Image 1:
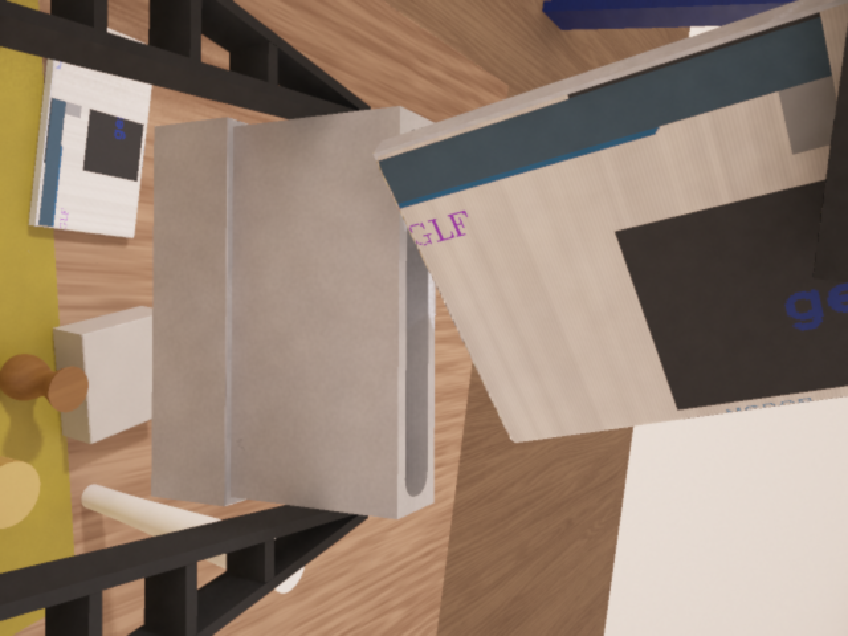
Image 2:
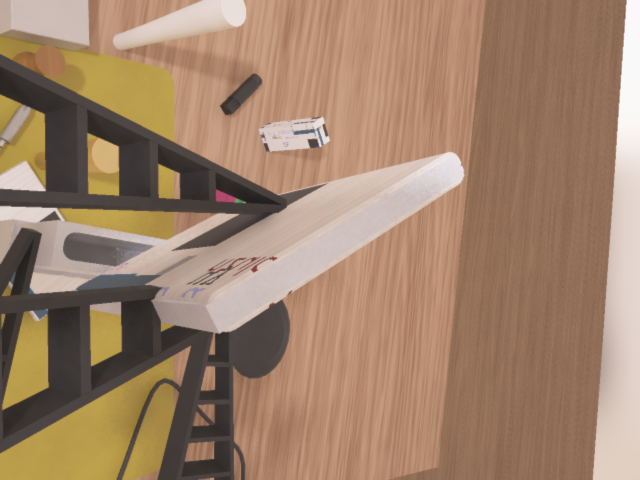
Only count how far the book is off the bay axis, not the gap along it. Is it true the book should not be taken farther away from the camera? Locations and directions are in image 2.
No
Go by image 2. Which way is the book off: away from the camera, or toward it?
toward
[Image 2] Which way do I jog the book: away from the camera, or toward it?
away
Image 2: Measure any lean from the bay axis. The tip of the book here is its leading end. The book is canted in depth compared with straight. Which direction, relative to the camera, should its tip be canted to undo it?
Toward the camera
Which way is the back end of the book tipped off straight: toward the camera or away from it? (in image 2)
The back end is tipped toward the camera.
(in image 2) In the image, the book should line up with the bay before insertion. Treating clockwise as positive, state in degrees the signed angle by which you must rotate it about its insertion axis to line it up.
+35.9°
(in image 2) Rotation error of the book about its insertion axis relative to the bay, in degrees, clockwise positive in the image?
-35.9
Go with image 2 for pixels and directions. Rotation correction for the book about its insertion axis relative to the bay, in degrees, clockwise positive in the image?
+35.9
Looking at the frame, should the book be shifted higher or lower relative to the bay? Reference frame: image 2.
Lower
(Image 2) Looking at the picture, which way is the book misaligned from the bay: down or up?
Up
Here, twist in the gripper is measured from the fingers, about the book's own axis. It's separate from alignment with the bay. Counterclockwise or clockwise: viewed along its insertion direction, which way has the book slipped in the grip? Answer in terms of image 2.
It has slipped counterclockwise in the grip.
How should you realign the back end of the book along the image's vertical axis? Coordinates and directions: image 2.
Tilt it down
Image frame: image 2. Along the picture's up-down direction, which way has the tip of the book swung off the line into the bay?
Downward
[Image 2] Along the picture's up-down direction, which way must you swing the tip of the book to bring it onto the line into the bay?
Upward
